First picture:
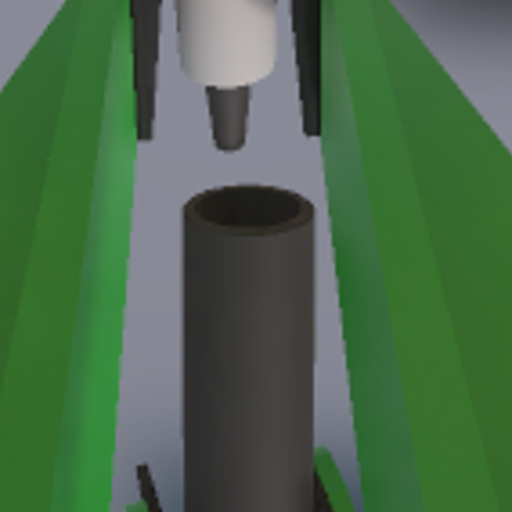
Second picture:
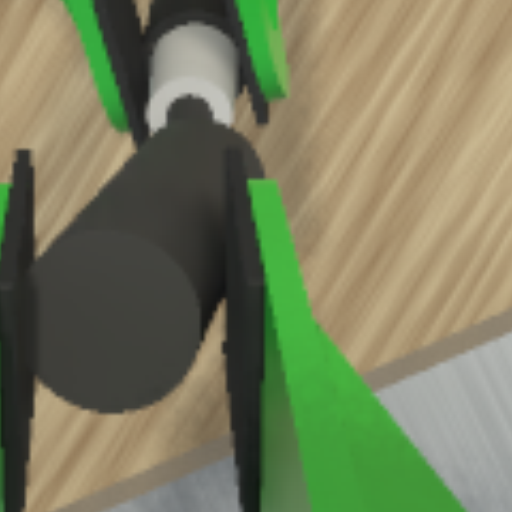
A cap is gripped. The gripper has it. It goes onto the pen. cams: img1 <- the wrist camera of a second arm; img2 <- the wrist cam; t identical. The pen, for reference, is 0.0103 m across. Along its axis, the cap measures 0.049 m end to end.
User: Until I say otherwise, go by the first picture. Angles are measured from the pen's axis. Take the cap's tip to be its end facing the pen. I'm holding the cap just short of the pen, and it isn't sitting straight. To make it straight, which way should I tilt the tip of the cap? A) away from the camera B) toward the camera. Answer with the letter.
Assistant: B
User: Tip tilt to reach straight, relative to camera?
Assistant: 16° toward the camera.
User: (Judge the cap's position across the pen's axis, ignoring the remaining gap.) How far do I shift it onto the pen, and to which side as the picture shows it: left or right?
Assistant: 2 mm to the left
